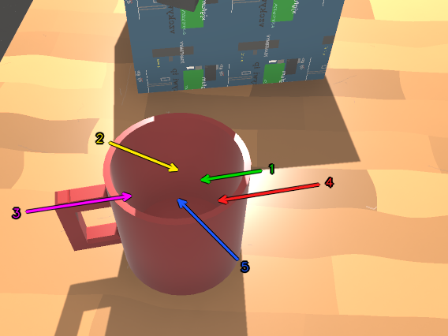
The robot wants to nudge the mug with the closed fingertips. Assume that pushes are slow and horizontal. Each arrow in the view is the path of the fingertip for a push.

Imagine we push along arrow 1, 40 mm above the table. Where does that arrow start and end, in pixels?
From (260, 170) to (202, 179)

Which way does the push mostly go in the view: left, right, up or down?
left

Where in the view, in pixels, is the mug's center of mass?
(170, 215)

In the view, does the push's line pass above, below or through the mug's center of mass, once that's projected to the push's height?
Above it

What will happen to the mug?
It slides, and turns counterclockwise by about 10° (seen from above).
